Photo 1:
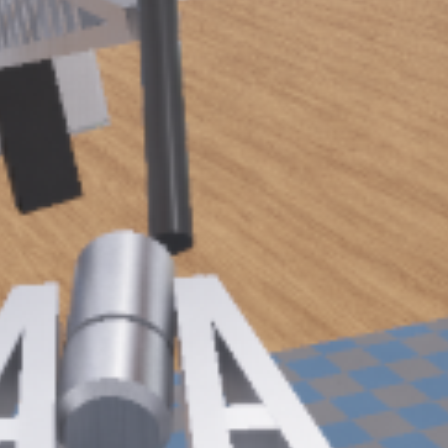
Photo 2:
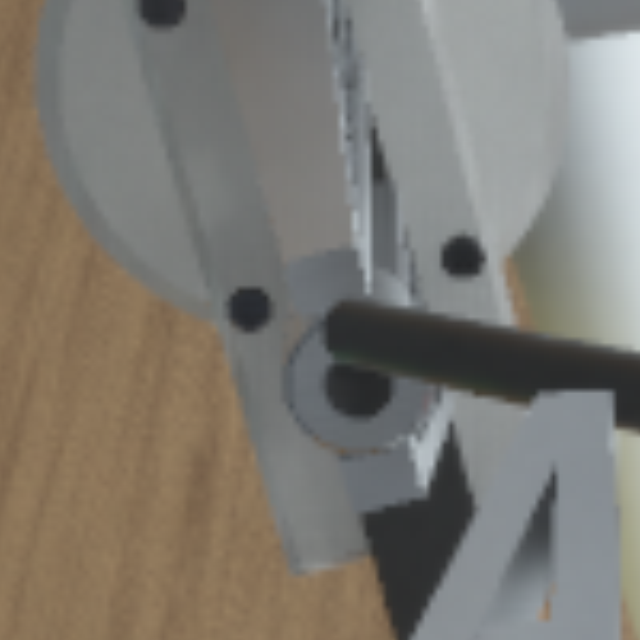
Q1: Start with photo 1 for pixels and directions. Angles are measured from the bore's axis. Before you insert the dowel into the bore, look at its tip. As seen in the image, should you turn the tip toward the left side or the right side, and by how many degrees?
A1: The left side, 5.3 degrees
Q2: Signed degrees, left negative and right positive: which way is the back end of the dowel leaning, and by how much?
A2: -5.3°
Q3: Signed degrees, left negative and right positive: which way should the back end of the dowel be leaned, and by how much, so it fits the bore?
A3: +5.3°
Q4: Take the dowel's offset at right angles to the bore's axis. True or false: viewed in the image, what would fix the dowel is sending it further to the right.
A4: False
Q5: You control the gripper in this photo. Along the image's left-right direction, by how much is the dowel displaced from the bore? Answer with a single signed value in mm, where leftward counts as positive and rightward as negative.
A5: -4.4 mm
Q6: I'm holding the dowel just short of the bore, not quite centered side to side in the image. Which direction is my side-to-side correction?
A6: Leftward.
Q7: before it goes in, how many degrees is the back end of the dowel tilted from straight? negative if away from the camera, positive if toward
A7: +26.6°
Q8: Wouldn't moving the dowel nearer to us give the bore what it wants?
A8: No
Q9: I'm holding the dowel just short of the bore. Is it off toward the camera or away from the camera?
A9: It's off toward the camera.
